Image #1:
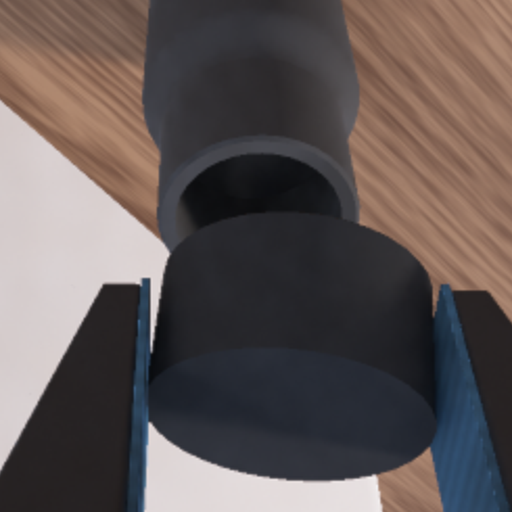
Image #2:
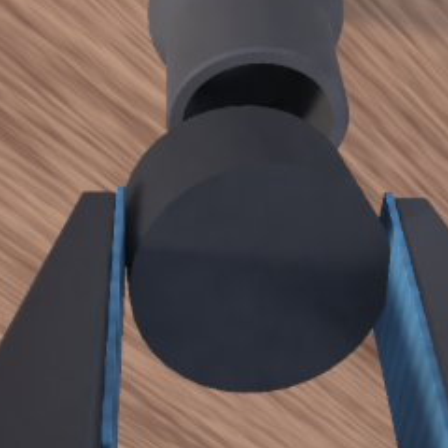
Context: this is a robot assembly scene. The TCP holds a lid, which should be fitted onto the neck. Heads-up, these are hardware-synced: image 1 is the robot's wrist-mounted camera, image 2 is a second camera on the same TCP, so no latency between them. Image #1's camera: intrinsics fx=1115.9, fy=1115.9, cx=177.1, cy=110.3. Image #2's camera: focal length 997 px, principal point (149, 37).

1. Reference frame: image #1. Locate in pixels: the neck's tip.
(258, 220)
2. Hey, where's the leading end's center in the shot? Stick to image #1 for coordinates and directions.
(296, 288)
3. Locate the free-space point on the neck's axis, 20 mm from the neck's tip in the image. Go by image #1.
(265, 330)
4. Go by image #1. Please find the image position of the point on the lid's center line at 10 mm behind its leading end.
(291, 364)
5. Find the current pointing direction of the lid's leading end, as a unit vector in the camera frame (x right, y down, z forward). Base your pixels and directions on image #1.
[0.12, -0.75, 0.65]
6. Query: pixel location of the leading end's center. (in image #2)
(237, 212)
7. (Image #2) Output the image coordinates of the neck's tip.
(257, 123)
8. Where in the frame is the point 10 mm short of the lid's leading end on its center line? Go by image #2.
(251, 252)
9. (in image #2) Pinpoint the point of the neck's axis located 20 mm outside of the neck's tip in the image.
(268, 221)
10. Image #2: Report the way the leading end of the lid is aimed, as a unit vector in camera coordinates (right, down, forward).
[-0.09, -0.33, 0.94]
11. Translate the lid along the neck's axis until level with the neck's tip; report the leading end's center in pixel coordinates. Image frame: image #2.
(231, 137)
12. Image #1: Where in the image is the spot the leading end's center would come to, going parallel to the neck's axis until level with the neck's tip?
(287, 204)
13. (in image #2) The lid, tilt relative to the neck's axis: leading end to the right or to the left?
Left
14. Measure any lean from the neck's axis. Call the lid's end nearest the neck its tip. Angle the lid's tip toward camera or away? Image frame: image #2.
toward
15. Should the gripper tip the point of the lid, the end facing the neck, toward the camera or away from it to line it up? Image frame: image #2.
Toward the camera
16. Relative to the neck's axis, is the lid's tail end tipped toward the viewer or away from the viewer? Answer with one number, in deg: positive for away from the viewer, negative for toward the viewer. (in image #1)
14
